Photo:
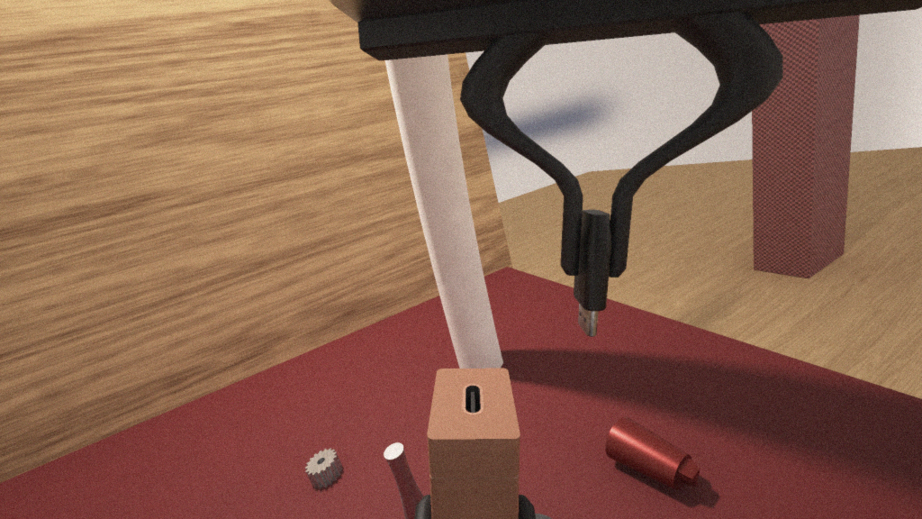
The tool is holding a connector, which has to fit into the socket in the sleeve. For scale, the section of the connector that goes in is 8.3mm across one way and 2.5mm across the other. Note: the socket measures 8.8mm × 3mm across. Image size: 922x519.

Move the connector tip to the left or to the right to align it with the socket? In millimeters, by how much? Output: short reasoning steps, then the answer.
Tip at (586, 329), socket at (472, 398)
Gap along the axis ≈ 5.7 mm
Pushed straight in, it lands at (585, 350)
Its miss has a component of 109.8 px to the right
Scale that way ≈ 4.58 px/mm
Offset = 109.8 / 4.58 = 24.0 mm
=> left, 24.0 mm

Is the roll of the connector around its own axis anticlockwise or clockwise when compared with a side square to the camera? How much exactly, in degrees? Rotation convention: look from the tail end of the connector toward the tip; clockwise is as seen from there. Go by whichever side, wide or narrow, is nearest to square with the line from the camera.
anticlockwise, 20 degrees

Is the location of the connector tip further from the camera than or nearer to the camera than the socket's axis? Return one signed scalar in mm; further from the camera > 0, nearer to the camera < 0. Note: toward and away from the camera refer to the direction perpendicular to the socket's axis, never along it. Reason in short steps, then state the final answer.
Tip at (586, 329), socket at (472, 398)
Gap along the axis ≈ 5.7 mm
Pushed straight in, it lands at (585, 350)
Its miss has a component of 58.0 px further from the camera
Scale that way ≈ 2.45 px/mm
Offset = 58.0 / 2.45 = 23.7 mm
=> 23.7

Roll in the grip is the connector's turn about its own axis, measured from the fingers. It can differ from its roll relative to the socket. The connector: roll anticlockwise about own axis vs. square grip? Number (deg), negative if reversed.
13

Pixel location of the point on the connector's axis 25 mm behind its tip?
(594, 228)

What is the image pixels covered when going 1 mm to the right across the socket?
4.9

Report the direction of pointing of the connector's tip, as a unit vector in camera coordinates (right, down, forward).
[0.02, 0.97, 0.26]

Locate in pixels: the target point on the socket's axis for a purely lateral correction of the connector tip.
(472, 373)
